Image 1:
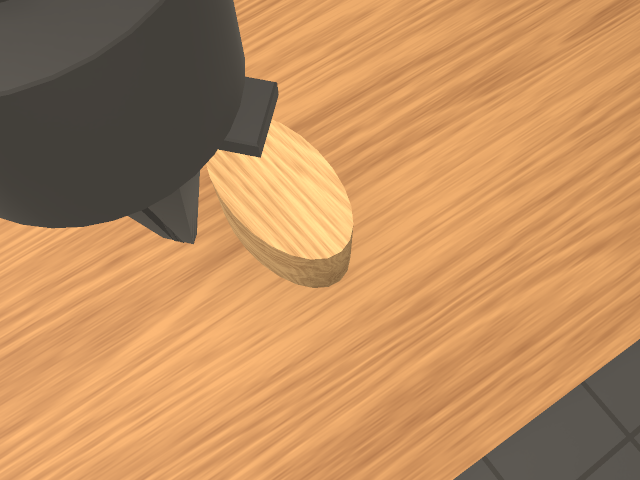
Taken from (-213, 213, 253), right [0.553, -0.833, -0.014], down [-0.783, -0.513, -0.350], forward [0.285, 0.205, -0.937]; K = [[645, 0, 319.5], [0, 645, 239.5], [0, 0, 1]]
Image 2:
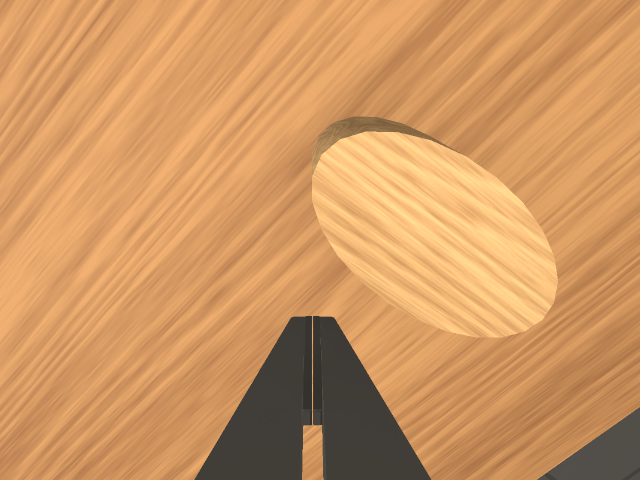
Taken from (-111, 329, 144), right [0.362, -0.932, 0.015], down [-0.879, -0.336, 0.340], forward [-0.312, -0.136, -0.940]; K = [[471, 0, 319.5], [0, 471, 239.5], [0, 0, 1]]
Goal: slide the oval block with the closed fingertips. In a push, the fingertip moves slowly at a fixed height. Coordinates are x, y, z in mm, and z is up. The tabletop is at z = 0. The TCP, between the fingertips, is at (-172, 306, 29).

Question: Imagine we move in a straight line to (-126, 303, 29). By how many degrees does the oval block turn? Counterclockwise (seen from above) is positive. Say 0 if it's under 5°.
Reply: -42

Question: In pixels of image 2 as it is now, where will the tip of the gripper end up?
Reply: (389, 172)

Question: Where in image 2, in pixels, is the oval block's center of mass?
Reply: (423, 220)
